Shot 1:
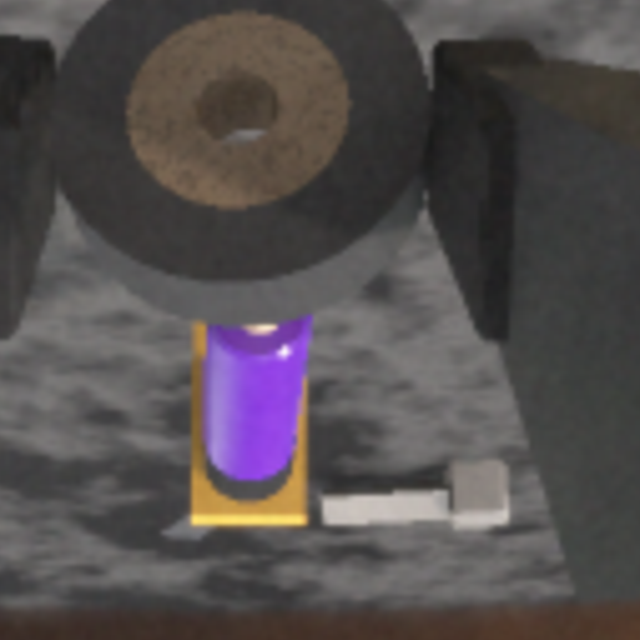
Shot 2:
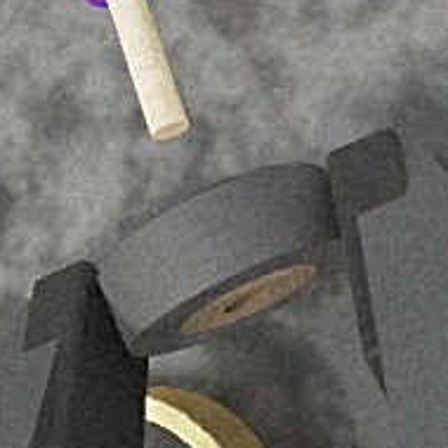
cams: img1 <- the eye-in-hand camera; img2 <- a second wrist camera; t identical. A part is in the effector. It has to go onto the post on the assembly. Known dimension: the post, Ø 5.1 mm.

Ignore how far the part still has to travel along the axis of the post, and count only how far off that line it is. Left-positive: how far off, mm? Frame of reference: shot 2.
-1.3 mm
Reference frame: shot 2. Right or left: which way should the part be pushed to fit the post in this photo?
It should be pushed to the left.
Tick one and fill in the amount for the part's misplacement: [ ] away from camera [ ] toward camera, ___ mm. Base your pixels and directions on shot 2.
Toward camera, 1.8 mm
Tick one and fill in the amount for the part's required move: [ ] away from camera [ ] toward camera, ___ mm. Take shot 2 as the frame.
Away from camera, 1.8 mm
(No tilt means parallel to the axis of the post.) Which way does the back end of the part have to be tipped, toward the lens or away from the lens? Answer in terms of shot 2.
Away from the lens
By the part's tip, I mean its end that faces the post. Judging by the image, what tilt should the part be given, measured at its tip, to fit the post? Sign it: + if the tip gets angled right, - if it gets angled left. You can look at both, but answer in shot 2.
6°
